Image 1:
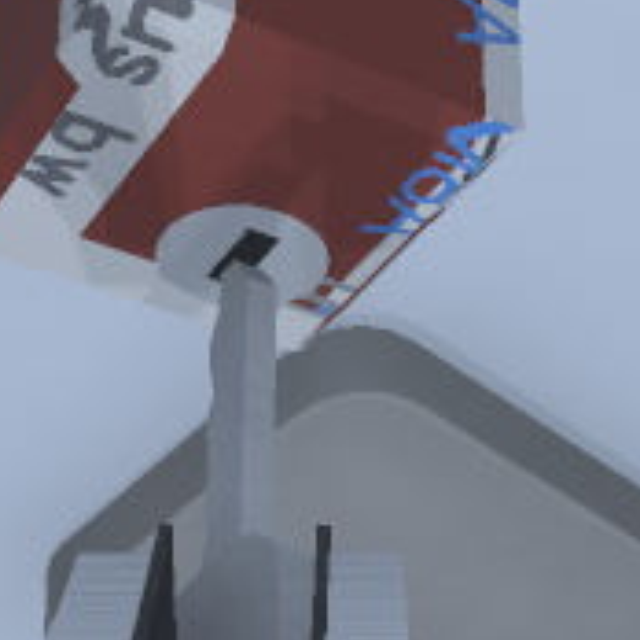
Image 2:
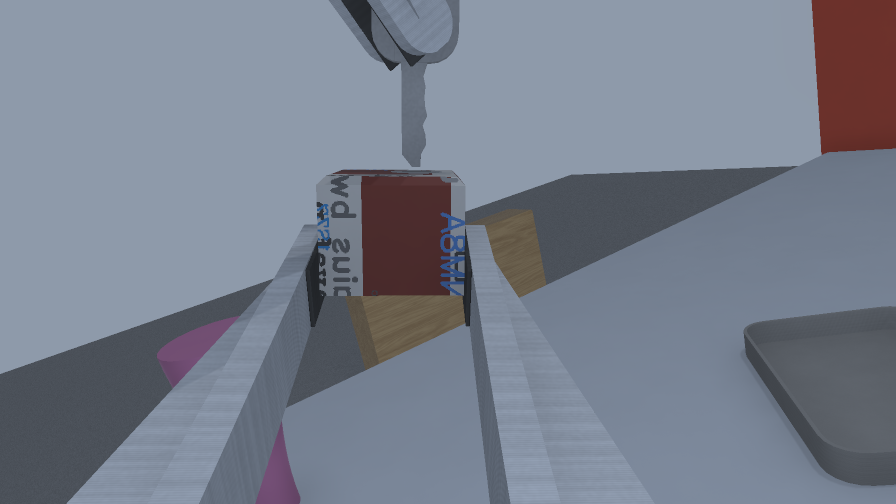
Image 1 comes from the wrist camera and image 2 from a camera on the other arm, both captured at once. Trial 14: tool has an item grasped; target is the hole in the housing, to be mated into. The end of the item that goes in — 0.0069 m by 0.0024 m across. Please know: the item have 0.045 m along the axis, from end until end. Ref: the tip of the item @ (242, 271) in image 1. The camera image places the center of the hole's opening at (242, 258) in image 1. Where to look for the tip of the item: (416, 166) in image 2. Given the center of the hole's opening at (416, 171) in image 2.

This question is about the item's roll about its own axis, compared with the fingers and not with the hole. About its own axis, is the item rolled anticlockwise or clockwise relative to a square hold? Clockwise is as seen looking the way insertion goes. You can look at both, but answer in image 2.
clockwise
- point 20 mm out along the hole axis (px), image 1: (234, 493)
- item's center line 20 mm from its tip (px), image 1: (234, 508)
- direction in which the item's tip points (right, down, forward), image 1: [-0.01, -0.90, 0.44]
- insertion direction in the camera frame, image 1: [-0.01, -0.90, 0.44]
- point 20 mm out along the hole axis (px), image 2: (416, 88)
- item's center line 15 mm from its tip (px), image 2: (415, 104)
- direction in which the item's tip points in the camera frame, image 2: [-0.01, 0.98, 0.19]
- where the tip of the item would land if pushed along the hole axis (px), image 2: (416, 171)
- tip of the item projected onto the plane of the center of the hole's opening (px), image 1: (242, 257)
